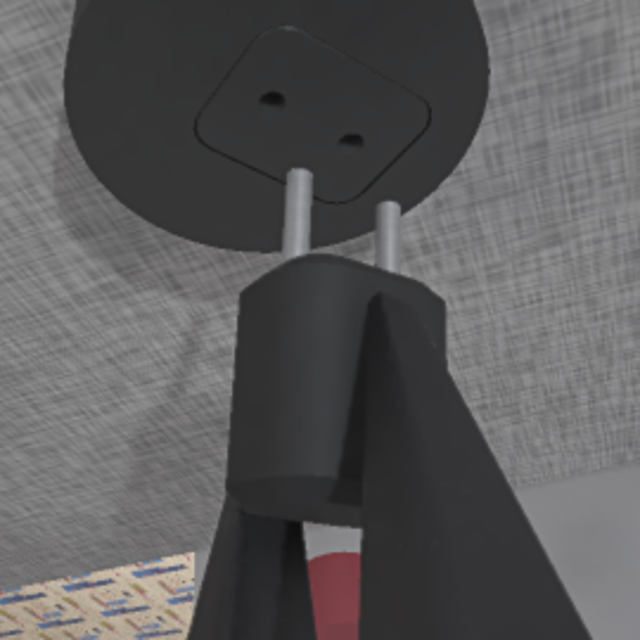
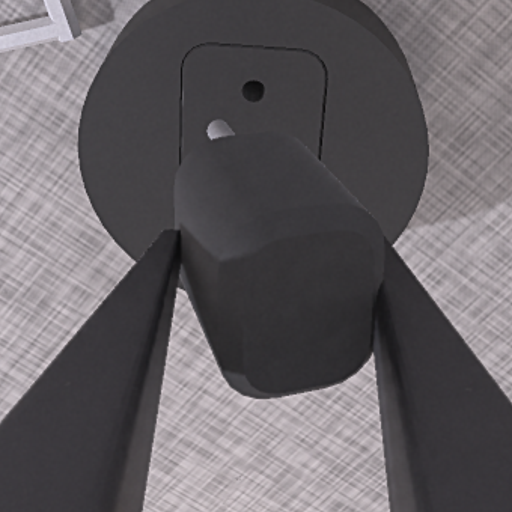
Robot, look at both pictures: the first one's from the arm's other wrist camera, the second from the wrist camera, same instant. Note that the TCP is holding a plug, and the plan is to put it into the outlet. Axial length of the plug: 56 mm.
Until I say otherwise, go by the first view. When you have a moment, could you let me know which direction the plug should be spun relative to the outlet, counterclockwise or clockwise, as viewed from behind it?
Clockwise
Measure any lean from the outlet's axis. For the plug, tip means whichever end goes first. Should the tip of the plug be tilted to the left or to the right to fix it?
The tip should be tilted to the left.
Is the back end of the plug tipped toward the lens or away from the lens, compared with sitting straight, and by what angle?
Away from the lens, 18°
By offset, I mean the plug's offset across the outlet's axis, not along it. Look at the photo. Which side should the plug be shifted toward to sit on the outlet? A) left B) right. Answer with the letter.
A
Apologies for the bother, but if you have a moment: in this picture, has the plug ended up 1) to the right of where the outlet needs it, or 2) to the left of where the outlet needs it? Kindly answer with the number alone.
1
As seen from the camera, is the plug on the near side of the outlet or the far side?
near
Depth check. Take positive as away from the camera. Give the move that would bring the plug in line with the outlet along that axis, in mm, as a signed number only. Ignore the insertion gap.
+3.8
